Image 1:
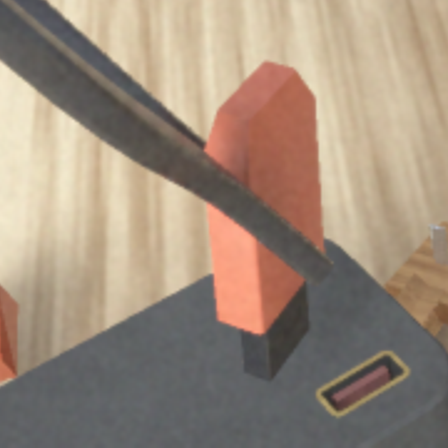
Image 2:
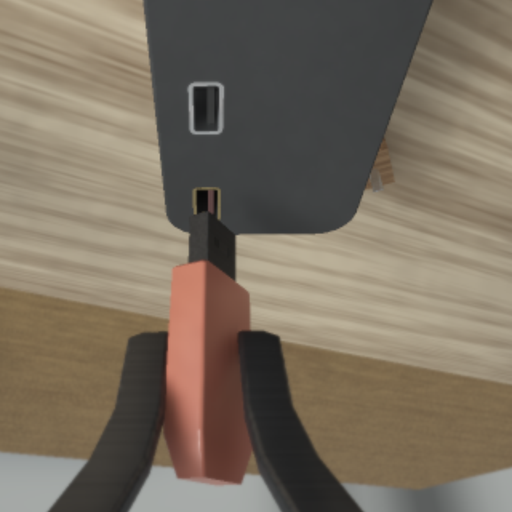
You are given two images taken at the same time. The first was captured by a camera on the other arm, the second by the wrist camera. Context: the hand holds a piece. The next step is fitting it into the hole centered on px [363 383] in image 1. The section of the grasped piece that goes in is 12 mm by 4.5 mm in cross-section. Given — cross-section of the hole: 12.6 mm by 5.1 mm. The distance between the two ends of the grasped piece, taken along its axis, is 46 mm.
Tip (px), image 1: [277, 351]
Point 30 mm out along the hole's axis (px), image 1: [338, 233]
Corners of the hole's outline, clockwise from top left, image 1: [319, 393], [387, 353], [406, 372], [337, 413]
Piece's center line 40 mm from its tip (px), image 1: [260, 128]
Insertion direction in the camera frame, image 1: [0.13, 0.87, 0.47]
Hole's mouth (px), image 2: [206, 205]
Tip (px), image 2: [213, 225]
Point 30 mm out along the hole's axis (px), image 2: [208, 323]
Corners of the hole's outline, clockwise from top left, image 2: [195, 189], [217, 189], [217, 219], [196, 219]
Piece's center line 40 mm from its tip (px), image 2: [211, 438]
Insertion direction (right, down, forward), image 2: [-0.01, -0.77, 0.64]
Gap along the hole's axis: 13.8 mm
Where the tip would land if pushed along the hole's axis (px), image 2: [212, 173]
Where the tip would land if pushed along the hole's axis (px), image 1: [290, 418]
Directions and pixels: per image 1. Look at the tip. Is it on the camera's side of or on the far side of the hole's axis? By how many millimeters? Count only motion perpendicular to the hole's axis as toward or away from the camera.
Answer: Camera's side, 4.0 mm
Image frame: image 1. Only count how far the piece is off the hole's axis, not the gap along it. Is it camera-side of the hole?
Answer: Yes.
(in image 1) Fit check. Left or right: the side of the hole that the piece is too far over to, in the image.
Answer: Left
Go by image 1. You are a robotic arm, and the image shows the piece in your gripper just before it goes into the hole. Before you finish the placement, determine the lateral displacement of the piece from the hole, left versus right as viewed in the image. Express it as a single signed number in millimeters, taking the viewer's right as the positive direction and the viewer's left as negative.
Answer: -11.7 mm
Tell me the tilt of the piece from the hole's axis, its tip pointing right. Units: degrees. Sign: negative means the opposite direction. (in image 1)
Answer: -5
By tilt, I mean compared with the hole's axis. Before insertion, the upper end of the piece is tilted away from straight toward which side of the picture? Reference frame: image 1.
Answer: Right
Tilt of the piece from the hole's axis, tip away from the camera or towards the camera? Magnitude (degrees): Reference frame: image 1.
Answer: Towards, 1°
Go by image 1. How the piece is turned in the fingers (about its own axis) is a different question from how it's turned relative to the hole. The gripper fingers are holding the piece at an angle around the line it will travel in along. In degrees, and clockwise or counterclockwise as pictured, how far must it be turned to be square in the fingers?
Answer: 29 degrees, clockwise
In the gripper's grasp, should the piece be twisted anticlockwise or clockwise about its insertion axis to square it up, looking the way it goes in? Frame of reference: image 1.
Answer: Clockwise
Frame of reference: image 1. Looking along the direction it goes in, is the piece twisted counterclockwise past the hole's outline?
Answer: Yes.
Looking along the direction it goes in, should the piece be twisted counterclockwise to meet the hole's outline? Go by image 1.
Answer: No.
